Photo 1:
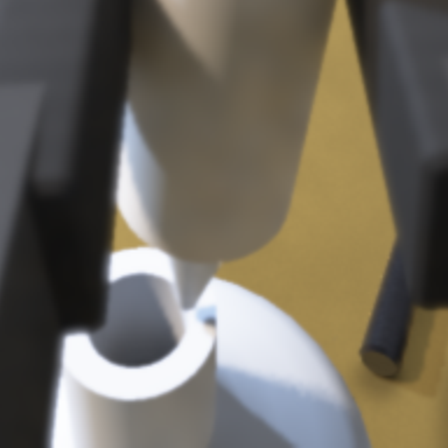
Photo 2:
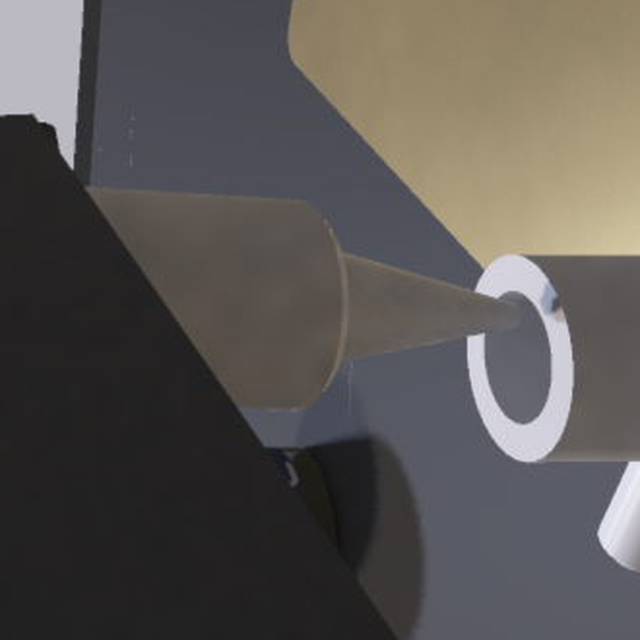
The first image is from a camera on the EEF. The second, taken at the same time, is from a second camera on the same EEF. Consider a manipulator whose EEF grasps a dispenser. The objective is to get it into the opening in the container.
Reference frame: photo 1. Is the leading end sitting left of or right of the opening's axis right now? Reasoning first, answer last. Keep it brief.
Leading end at x=187, y=302, opening at x=137, y=318
Gap along the axis ≈ 2.1 mm
Pushed straight in, it lands at x=187, y=314
Its miss has a component of 50.1 px right
Scale that way ≈ 9.85 px/mm
Offset = 50.1 / 9.85 = 5.1 mm
Answer: right
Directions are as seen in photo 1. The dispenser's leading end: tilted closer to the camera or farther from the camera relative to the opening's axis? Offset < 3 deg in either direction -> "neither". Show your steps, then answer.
If it were straight, the dispenser would be seen about 33° from end-on
It's seen about 33° from end-on
Its back end leans 33 - 33 = 0°
Answer: neither
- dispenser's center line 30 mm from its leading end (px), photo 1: x=218, y=89
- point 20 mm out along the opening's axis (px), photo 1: x=130, y=186
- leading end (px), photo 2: x=513, y=315
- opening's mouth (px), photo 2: x=516, y=357
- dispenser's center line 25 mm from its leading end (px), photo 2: x=202, y=299
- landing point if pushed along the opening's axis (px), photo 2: x=539, y=315
